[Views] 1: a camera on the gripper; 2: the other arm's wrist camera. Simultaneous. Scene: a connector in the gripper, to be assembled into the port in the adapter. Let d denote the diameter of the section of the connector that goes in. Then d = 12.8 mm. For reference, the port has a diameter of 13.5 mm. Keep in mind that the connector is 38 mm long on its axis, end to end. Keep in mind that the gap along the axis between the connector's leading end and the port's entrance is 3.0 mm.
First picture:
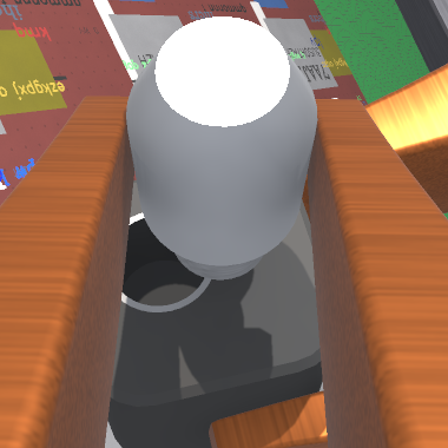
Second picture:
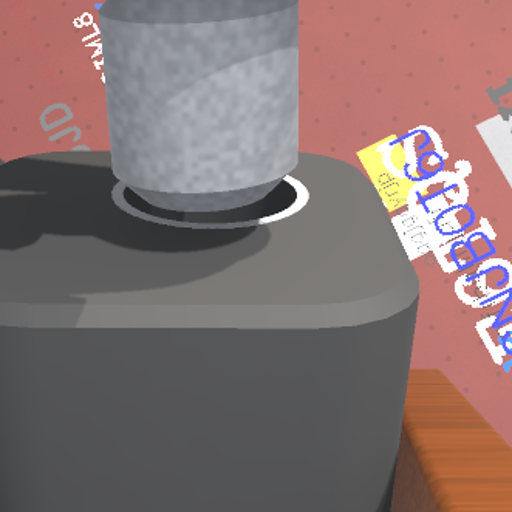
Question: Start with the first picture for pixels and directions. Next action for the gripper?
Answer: Tilt the connector's rear end 3.4° away from the camera, pivoting on its tip. Move the connector 8.2 mm left and 0.8 mm towards the camera. Then push it straight in.
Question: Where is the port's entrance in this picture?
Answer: (159, 259)
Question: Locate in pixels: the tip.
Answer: (219, 239)
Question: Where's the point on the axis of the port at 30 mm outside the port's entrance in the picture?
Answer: (142, 130)
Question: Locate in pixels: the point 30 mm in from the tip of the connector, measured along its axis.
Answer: (221, 116)
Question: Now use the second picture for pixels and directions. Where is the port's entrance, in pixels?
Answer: (209, 193)
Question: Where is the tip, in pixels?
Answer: (206, 190)
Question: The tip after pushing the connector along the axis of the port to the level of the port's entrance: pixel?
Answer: (205, 231)
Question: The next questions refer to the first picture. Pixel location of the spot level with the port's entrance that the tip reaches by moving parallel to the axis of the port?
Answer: (219, 250)
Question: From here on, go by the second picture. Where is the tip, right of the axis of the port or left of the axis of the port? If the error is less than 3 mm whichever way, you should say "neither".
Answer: neither
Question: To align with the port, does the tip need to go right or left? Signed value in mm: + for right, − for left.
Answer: 0.3
